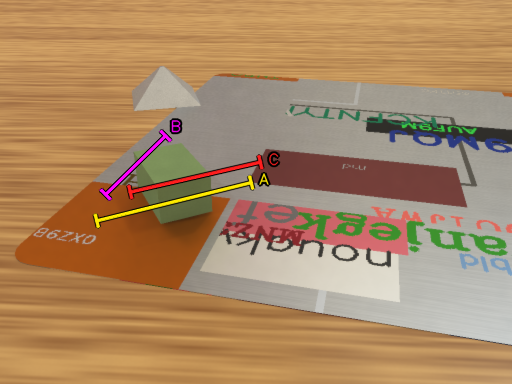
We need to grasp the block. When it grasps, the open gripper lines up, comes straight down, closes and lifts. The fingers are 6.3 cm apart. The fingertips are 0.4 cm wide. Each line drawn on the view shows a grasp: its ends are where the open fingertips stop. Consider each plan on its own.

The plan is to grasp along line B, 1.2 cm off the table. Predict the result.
A finger catches its edge, and pushes it aside.

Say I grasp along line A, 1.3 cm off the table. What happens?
The fingers miss it, and close on air.
